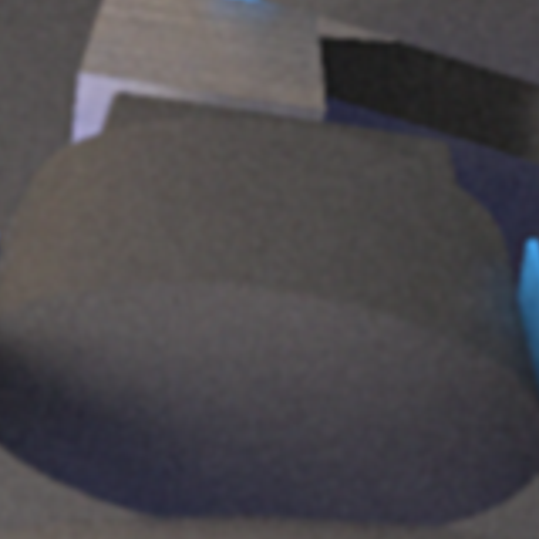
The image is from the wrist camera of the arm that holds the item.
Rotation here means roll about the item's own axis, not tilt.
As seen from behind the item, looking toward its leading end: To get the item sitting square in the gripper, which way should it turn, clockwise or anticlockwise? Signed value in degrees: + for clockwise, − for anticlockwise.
-8

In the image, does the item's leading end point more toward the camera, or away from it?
Away
